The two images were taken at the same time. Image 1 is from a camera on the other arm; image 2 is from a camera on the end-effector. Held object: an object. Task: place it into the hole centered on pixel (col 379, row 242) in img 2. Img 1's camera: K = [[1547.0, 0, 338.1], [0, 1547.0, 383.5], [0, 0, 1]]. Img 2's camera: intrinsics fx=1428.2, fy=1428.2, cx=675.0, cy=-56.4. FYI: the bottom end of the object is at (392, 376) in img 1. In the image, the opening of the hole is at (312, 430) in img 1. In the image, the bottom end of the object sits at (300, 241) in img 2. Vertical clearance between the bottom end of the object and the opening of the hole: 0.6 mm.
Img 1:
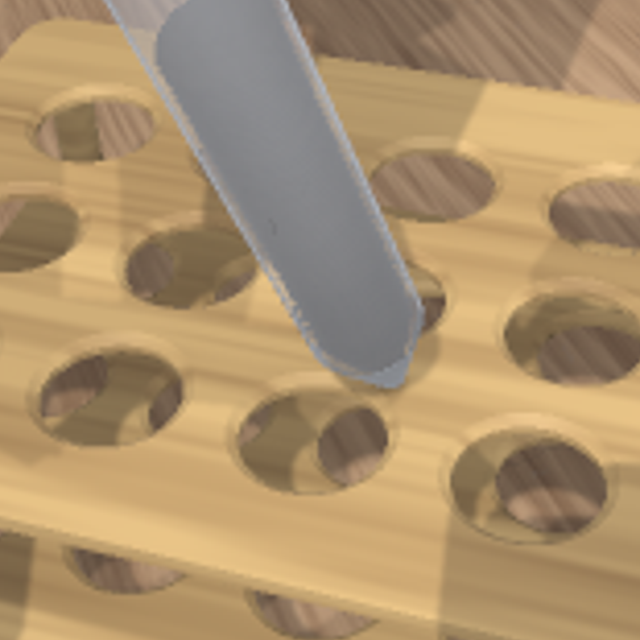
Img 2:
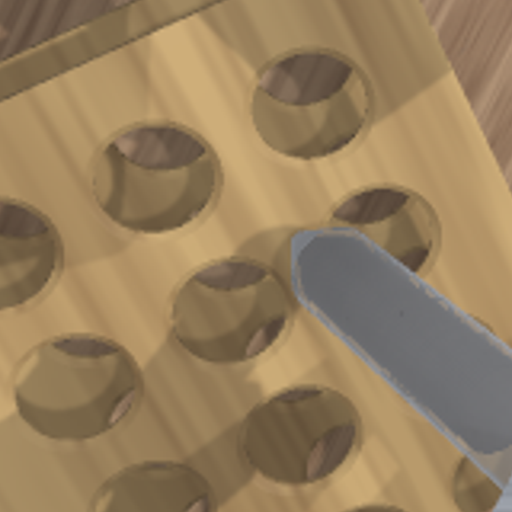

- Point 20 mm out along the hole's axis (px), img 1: (300, 243)
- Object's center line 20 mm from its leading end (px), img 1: (325, 247)
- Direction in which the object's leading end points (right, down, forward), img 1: [0.28, 0.48, 0.83]
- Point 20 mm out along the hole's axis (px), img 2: (396, 320)
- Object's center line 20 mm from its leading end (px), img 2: (380, 308)
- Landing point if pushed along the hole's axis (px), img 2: (300, 239)
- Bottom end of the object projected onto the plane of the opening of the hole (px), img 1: (392, 381)

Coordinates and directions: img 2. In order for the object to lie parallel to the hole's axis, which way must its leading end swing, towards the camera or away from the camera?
Away

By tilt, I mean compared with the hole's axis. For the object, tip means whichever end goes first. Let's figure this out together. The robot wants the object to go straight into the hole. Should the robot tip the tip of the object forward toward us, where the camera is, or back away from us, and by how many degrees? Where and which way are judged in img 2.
Back away from us, 3 degrees.

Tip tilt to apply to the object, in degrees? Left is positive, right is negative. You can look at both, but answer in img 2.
-21°

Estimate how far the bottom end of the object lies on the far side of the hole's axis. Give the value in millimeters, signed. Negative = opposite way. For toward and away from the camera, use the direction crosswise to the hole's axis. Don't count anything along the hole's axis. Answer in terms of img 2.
-2.3

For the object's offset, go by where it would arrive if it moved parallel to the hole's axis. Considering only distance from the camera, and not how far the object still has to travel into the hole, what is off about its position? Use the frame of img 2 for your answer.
It is too close to the camera

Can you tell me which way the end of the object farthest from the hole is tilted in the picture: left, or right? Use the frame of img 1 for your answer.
Left

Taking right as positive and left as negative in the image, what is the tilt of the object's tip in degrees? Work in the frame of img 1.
15°
